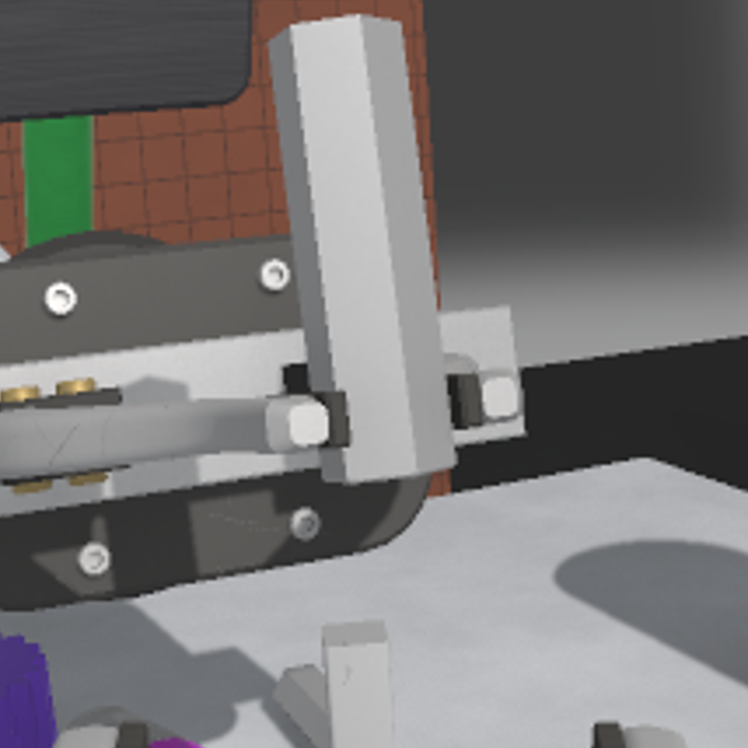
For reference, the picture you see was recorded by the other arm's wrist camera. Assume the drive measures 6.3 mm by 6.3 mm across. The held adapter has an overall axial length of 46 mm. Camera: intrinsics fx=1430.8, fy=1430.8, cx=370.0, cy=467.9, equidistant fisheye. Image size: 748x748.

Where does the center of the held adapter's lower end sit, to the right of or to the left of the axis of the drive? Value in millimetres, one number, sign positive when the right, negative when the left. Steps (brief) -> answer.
Leading end at [389, 474], drive at [354, 633]
Gap along the axis ≈ 13.3 mm
Pushed straight on, it lands at [397, 596]
Its miss has a component of 45.1 px to the right
Scale that way ≈ 9.79 px/mm
Offset = 45.1 / 9.79 = 4.6 mm
Answer: 4.6
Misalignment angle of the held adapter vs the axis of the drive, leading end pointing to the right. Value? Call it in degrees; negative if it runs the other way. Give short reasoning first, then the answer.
Leading end at [389, 474]
30 mm back along its center line: [353, 184]
If it were straight, that would be at [370, 181]
The difference has a component of 17.1 px to the left
At about 9.93 px/mm, that's 17.1 / 9.93 = 1.7 mm
Its top leans asin(1.7 / 30) = 3° that way, so its leading end points to the right
Answer: 3
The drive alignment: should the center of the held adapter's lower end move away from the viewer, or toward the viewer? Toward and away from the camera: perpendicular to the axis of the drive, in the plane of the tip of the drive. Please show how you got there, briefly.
Leading end at [389, 474], drive at [354, 633]
Gap along the axis ≈ 13.3 mm
Pushed straight on, it lands at [397, 596]
Its miss has a component of 34.2 px away from the viewer
Scale that way ≈ 3.38 px/mm
Offset = 34.2 / 3.38 = 10.1 mm
Answer: Toward
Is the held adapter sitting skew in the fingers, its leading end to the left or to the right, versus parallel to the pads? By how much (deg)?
0 degrees
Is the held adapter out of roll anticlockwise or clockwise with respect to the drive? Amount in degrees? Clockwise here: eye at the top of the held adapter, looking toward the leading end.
19 degrees anticlockwise
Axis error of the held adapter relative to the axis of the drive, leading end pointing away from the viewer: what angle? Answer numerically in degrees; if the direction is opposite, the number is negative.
-10
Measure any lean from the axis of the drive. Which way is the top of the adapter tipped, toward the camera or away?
away
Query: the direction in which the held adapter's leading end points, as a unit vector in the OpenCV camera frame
[0.12, 0.99, 0.08]
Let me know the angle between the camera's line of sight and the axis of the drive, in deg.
69
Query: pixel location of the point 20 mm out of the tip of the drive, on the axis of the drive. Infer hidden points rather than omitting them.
[339, 436]
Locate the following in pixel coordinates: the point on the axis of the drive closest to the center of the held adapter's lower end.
[344, 504]
